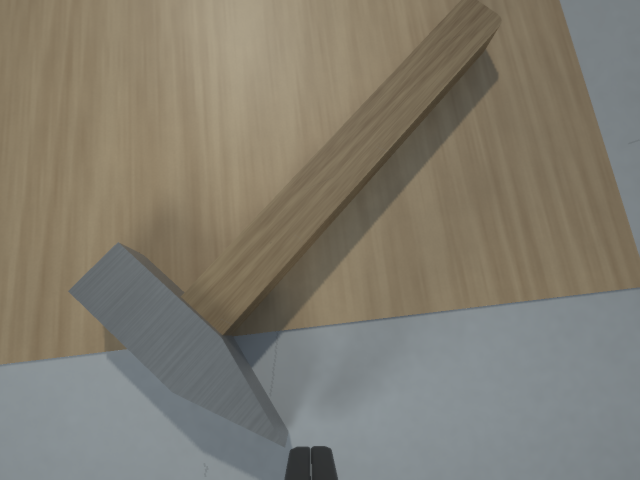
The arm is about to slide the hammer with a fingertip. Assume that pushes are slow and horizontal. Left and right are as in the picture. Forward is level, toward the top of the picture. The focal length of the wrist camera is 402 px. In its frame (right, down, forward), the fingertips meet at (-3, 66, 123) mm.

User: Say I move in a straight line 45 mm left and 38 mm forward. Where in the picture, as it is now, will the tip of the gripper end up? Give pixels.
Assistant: (174, 326)

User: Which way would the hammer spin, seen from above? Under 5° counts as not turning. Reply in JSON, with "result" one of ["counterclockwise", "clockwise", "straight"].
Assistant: {"result": "clockwise"}
